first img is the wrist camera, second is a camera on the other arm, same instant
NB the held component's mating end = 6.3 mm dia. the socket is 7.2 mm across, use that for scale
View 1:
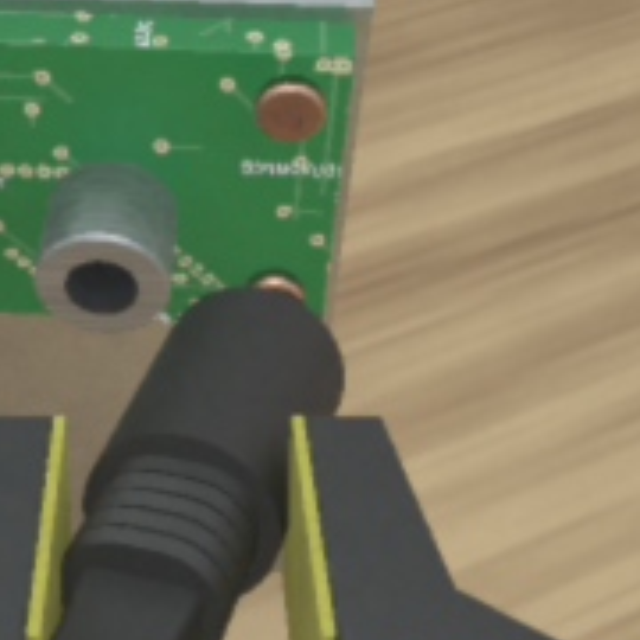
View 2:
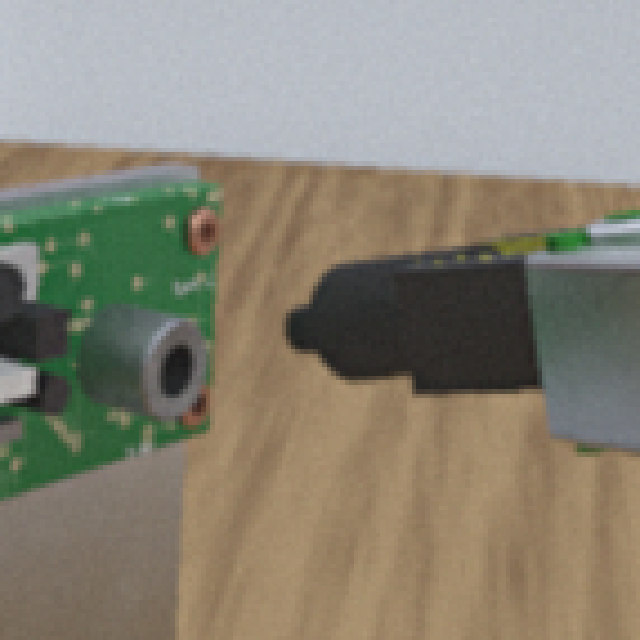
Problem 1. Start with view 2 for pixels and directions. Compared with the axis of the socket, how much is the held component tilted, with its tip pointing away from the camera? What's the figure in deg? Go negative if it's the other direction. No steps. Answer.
+18
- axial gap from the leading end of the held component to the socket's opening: 7 mm
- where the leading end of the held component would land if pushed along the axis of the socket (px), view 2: [257, 319]

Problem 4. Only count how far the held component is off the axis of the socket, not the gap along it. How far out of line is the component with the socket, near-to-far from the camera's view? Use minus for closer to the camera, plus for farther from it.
+15 mm

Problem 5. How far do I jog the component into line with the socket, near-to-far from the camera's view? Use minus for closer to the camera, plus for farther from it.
-15 mm
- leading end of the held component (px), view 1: [278, 319]
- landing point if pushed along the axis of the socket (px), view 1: [279, 266]
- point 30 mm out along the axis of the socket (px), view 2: [377, 423]

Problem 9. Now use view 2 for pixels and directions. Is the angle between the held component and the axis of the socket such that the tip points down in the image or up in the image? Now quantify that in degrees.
13 degrees down
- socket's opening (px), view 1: [101, 288]
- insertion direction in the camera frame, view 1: [0.07, -0.75, 0.65]
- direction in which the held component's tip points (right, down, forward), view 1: [0.27, -0.48, 0.83]

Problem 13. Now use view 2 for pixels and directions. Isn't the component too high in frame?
Yes
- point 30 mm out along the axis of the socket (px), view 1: [64, 544]
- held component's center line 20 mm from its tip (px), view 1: [224, 429]
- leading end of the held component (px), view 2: [301, 330]
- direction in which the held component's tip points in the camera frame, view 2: [-0.60, 0.12, 0.79]
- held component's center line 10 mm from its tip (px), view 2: [353, 322]
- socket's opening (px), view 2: [177, 371]

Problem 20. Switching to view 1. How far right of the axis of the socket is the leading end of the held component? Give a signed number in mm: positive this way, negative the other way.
+17

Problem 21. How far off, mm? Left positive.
-17 mm
